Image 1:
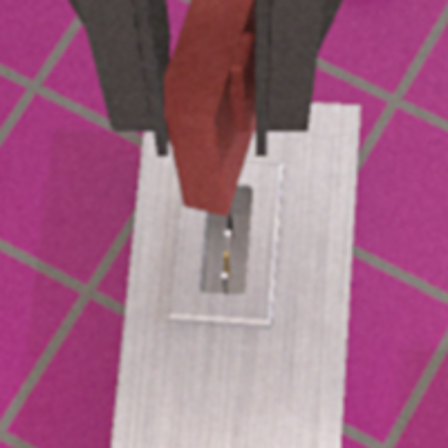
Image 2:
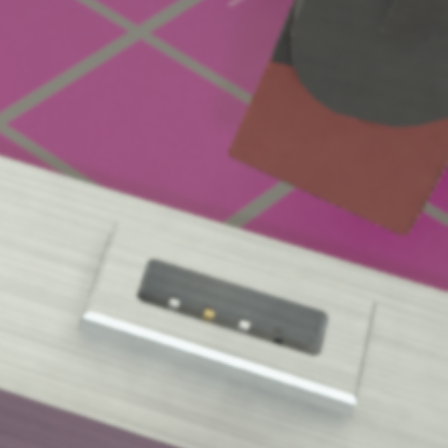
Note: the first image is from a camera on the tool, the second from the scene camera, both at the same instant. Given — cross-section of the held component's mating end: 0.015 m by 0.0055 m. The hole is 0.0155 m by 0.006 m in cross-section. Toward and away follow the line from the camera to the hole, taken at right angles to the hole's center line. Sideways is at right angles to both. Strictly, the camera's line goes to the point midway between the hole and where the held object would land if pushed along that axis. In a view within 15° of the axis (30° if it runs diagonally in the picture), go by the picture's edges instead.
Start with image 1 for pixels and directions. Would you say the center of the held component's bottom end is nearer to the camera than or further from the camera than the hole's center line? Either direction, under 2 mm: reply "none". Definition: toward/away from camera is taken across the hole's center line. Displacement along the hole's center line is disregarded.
further
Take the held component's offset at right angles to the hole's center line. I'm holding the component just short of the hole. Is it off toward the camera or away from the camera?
It's off away from the camera.
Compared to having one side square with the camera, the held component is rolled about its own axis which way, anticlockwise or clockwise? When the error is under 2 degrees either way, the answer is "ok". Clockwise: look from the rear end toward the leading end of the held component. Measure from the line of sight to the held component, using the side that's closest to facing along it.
clockwise
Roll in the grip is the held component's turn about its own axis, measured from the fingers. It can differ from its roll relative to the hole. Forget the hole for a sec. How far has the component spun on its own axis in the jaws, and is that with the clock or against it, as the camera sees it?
16 degrees with the clock
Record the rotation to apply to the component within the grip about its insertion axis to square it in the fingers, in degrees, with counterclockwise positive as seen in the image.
+16°
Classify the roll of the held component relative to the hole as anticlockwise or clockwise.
clockwise
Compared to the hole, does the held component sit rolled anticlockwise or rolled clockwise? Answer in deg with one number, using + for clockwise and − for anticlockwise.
12
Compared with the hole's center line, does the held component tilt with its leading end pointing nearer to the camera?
yes
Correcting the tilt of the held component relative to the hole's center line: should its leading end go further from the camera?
yes
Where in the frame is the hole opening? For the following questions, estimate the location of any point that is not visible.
(226, 238)
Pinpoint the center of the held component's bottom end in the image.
(222, 156)
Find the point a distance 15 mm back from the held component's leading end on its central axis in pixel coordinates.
(211, 72)
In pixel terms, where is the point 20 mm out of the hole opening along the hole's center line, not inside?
(220, 154)
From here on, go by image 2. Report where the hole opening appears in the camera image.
(232, 306)
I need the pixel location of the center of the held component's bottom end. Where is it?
(324, 181)
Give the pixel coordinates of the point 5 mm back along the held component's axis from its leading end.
(348, 132)
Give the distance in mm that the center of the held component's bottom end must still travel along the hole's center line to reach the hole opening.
15.1 mm
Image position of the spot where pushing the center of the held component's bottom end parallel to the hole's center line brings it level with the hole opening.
(263, 315)
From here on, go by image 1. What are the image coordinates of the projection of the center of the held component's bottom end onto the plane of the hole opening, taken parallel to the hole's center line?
(227, 219)
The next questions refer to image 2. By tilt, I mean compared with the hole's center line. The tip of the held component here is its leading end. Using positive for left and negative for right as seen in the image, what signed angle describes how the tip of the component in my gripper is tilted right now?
2°
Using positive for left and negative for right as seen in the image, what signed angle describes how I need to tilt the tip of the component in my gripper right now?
-2°
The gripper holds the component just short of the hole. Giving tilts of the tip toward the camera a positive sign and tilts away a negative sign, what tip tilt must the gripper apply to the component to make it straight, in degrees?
-3°
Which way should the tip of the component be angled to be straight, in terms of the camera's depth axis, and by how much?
Away from the camera, 3°
